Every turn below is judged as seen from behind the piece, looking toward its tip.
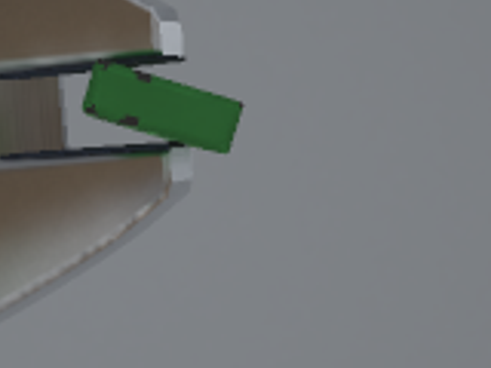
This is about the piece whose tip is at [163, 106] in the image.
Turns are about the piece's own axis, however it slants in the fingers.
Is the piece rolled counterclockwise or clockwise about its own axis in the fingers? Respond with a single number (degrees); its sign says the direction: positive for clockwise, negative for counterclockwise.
-22
